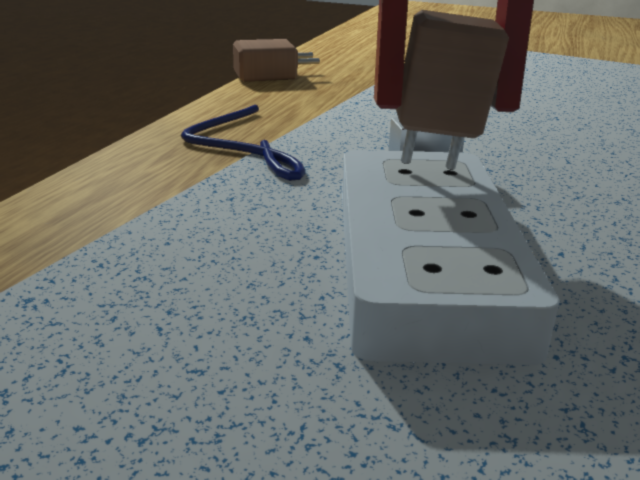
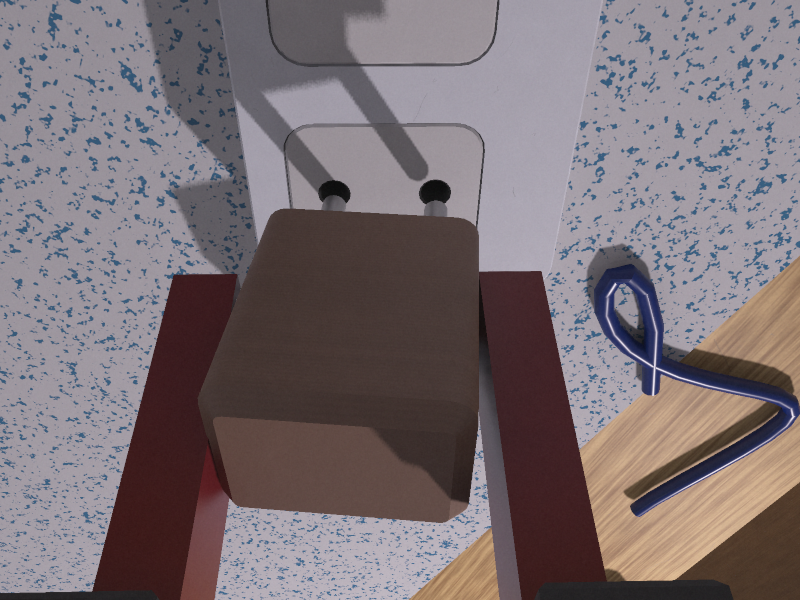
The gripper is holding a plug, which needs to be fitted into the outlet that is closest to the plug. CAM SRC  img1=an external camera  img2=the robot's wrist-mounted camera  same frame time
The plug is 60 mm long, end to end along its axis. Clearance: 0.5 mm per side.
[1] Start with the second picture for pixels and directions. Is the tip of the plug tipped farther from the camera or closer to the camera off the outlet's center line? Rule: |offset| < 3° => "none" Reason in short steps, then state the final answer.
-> Tip at x=385, y=206
50 mm back along its center line: x=348, y=411
If it were straight, that would be at x=388, y=418
The difference has a component of 6.0 px closer to the camera
At about 4.7 px/mm, that's 6.0 / 4.7 = 1.3 mm
Its back end leans asin(1.3 / 50) = 1° that way, so its tip points farther from the camera
Answer: none
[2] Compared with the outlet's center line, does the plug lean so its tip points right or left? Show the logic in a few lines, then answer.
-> Tip at x=385, y=206
50 mm back along its center line: x=348, y=411
If it were straight, that would be at x=388, y=418
The difference has a component of 39.9 px left
At about 7.42 px/mm, that's 39.9 / 7.42 = 5.4 mm
Its back end leans asin(5.4 / 50) = 6° that way, so its tip points right
Answer: Right
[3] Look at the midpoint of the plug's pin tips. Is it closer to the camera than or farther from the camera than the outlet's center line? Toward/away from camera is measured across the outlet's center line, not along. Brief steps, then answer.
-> The second picture: tip at x=385, y=206, outlet at x=384, y=193
The first picture: tip at x=427, y=165, outlet at x=427, y=172
Let g be the gap along the axis, d the offset away from the second picture's camera, and s the offset to the right in the second picture
s ≈ 0.1 mm
In the second picture it looks 2.4 mm out along the axis: 0.55 g + 0.83 d = 2.4
In the first picture it looks 2.9 mm out along the axis: 0.93 g + 0.37 d - 0.07 s = 2.9
Solving: g = 2.7 mm, d = 1.1 mm
Answer: Farther
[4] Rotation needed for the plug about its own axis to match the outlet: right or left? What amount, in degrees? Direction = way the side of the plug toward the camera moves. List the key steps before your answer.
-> Across its tip, its midline runs from x=324, y=203 to x=447, y=209
Matched to the outlet, that would run from x=324, y=203 to x=447, y=209
So it's rolled about 0°
Answer: 0°
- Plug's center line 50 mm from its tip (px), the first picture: x=455, y=45
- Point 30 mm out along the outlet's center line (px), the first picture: x=435, y=102
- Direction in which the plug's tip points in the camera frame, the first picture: [-0.13, 0.87, 0.48]
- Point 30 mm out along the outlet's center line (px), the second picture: x=386, y=300
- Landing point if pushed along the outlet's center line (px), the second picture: x=385, y=198
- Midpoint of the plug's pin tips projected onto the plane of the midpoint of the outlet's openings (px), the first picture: x=427, y=171
